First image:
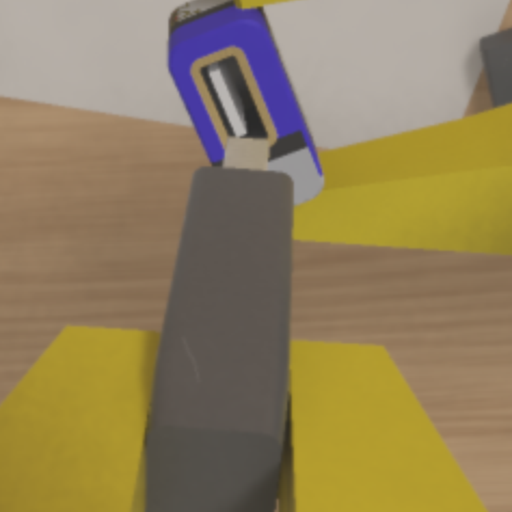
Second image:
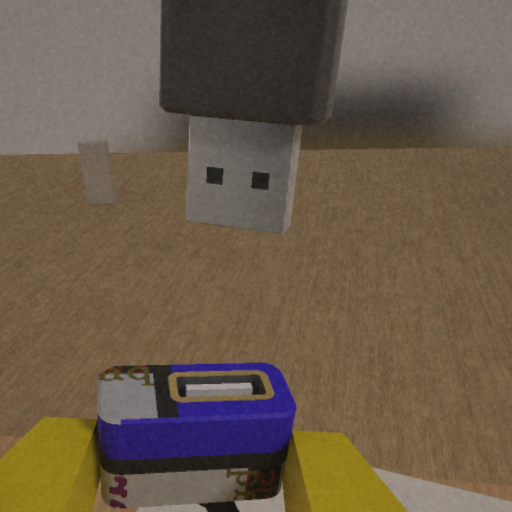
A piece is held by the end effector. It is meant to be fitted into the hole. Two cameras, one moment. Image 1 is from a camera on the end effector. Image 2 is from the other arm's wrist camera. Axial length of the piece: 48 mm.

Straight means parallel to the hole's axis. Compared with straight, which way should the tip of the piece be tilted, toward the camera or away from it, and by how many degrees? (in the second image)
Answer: Away from the camera, 6.3°
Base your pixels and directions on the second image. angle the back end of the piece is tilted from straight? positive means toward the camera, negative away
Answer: -6.3°
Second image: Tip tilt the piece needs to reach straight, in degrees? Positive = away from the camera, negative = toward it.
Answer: +6.3°
